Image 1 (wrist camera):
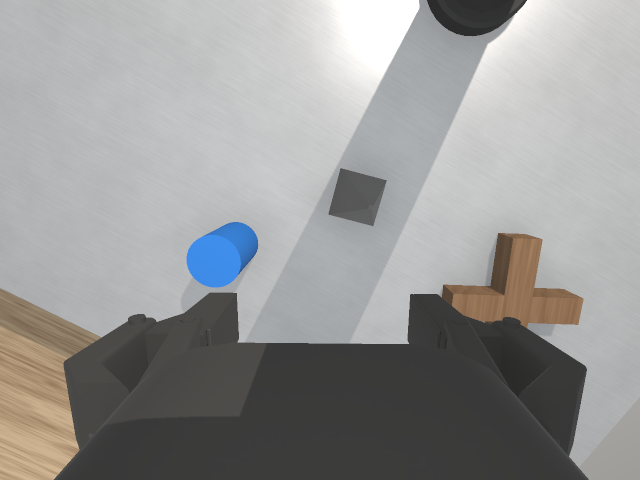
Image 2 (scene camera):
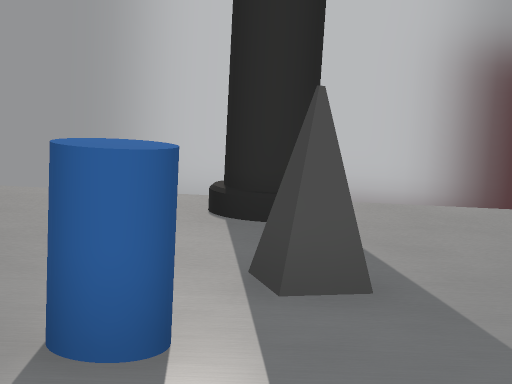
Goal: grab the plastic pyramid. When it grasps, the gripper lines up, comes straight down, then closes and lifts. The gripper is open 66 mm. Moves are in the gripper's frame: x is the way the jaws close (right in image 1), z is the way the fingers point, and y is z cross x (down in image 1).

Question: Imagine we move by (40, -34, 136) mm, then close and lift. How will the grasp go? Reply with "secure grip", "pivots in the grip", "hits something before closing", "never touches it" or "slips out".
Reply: secure grip

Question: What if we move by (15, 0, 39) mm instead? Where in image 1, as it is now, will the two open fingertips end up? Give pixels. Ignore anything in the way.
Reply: (288, 283) and (419, 284)

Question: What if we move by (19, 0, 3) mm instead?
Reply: (288, 313) and (456, 314)

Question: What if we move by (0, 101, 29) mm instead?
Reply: (260, 468) and (383, 469)

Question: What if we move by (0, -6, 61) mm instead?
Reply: (265, 260) and (381, 261)

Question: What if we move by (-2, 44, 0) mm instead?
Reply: (238, 415) and (397, 417)

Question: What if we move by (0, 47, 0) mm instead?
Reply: (243, 420) and (401, 422)

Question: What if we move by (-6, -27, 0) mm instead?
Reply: (218, 249) and (395, 250)

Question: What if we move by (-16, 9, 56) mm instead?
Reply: (237, 288) and (354, 289)
